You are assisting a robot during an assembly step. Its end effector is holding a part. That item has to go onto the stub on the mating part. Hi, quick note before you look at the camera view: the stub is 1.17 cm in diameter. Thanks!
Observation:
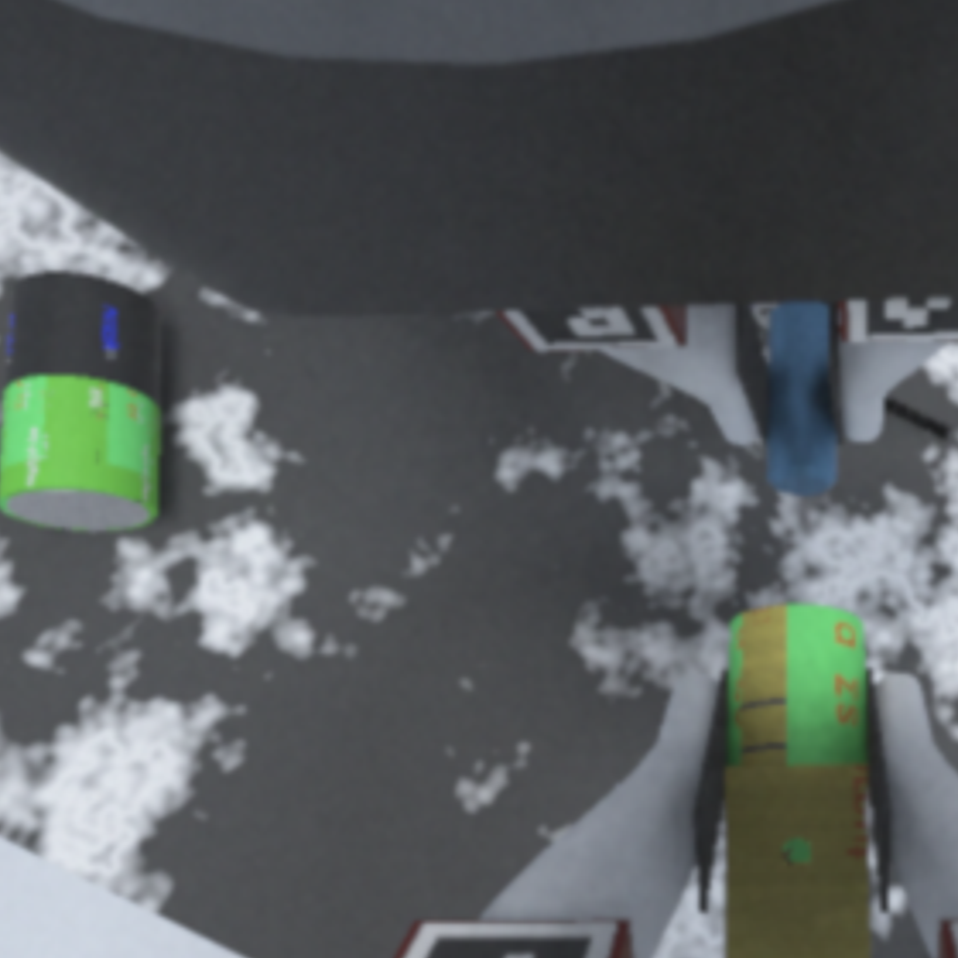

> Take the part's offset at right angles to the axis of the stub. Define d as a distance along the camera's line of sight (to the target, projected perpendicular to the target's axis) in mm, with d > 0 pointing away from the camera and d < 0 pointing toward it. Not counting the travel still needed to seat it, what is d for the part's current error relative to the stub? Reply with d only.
-11.9
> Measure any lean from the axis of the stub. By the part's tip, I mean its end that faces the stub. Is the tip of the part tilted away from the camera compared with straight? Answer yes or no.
yes
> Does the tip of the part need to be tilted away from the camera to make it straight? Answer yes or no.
no
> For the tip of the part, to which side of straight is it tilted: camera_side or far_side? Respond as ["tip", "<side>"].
["tip", "far_side"]
